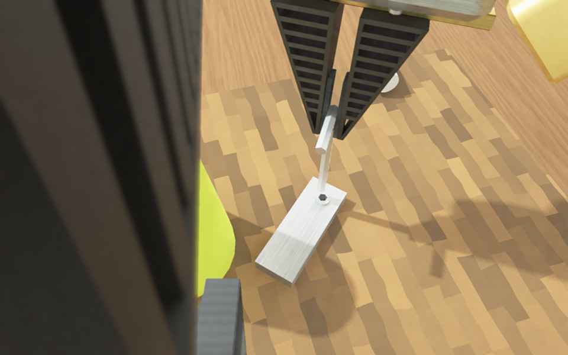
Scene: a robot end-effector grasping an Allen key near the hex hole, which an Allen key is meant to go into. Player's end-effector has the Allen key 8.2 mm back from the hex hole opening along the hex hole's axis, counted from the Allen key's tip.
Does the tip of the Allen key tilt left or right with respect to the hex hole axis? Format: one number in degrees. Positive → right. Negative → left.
0

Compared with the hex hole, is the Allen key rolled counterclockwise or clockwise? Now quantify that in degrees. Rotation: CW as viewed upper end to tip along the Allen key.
Unclear from this view: probably between 1° counterclockwise and 34° counterclockwise. I'd look again from closer, or from another side.

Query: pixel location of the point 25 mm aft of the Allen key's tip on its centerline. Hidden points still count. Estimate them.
[324, 166]

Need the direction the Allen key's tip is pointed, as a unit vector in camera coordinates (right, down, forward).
[-0.01, 0.55, 0.83]

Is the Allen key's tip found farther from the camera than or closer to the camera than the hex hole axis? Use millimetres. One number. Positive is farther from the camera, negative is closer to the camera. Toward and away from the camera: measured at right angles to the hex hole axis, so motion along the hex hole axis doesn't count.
0.6

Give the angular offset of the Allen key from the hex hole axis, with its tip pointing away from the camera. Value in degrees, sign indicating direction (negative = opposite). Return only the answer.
2

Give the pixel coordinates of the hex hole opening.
[322, 197]

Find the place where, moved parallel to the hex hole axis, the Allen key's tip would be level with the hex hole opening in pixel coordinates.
[320, 196]

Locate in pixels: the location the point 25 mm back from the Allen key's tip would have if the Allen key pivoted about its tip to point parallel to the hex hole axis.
[324, 165]

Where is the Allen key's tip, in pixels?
[321, 189]
